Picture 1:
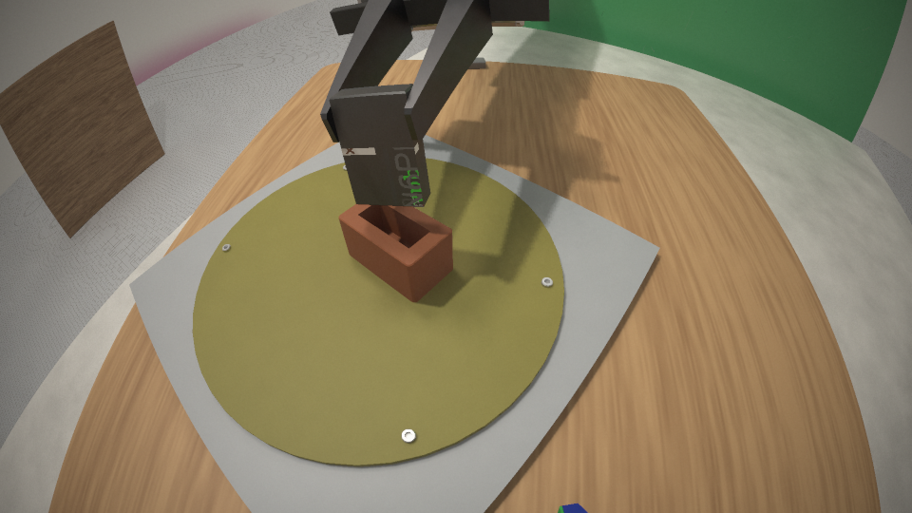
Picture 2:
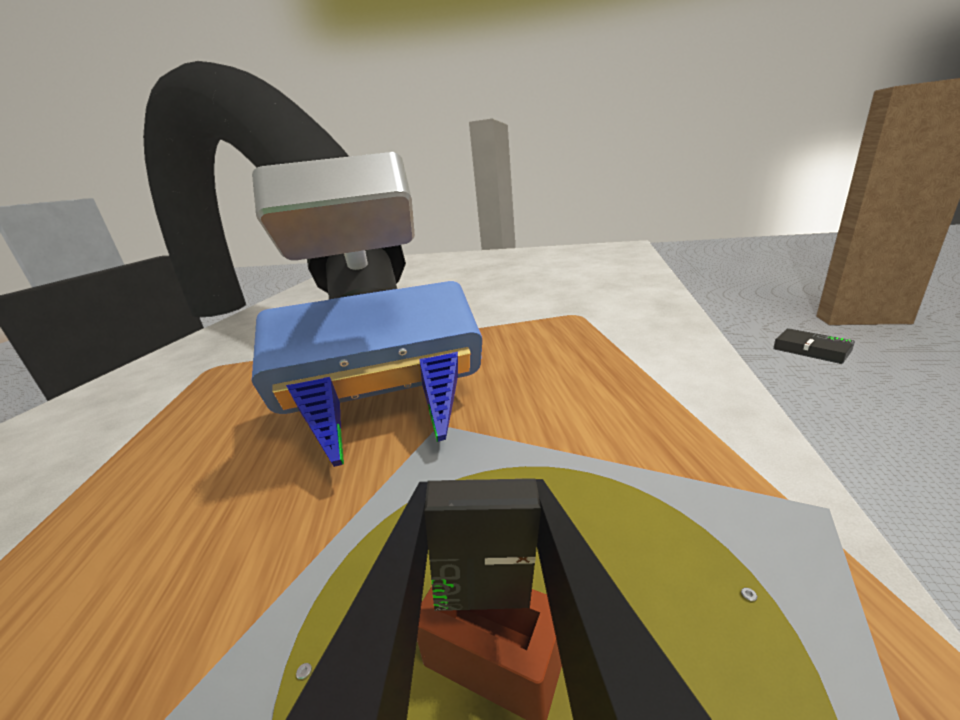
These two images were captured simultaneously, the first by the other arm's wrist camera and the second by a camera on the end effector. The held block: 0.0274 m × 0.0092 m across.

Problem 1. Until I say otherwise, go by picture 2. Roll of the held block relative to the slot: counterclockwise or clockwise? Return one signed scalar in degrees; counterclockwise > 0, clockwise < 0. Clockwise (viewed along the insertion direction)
28

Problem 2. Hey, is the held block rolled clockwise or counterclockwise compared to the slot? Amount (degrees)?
28 deg counterclockwise

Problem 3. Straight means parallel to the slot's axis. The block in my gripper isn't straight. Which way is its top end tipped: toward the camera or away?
Toward the camera.

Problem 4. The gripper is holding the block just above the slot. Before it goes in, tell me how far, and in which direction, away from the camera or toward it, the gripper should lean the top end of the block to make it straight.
6 degrees, away from the camera

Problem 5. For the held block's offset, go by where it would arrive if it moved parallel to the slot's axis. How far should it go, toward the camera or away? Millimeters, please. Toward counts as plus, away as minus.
-1 mm

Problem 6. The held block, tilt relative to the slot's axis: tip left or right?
left

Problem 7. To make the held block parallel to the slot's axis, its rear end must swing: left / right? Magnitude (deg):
5 deg left

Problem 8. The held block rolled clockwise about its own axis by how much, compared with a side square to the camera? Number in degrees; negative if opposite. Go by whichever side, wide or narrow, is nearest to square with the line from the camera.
-2
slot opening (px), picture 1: (392, 222)
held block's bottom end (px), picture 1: (393, 199)
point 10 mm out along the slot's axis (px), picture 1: (389, 203)
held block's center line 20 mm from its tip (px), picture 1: (383, 152)
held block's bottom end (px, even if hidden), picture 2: (481, 594)
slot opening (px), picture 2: (488, 611)
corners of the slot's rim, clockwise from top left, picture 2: (455, 578), (540, 612), (527, 650), (437, 610)
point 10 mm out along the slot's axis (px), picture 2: (485, 590)
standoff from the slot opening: 10 mm
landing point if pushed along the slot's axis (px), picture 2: (485, 616)
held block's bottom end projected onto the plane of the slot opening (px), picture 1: (396, 220)

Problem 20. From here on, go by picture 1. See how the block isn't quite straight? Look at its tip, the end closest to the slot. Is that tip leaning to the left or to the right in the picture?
Right

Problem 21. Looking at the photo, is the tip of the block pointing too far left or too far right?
It's pointing too far right.
